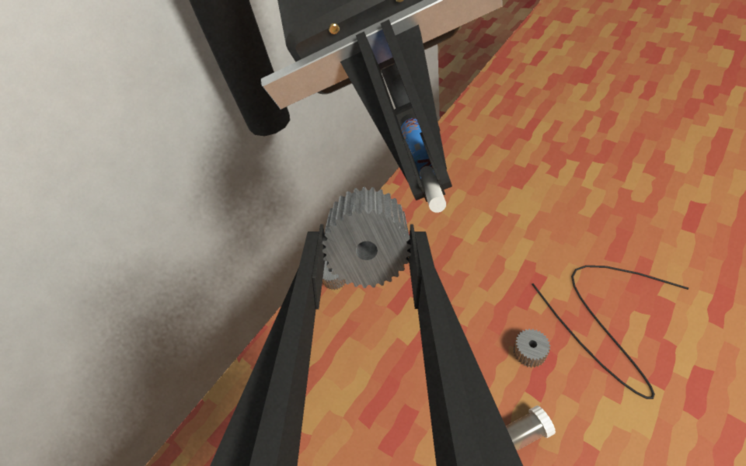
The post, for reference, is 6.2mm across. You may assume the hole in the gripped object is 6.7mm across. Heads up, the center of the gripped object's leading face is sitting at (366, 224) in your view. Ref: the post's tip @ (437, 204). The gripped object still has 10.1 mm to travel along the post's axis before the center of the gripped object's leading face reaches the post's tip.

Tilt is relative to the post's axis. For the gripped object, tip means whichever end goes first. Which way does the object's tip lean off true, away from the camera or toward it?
Away
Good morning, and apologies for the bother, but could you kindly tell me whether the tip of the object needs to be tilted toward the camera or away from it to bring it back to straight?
Toward
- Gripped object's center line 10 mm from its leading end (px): (366, 237)
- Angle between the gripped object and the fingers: 10°
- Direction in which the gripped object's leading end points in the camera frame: [-0.01, -0.44, 0.90]
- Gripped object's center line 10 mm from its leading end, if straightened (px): (366, 238)
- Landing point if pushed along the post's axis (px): (366, 210)
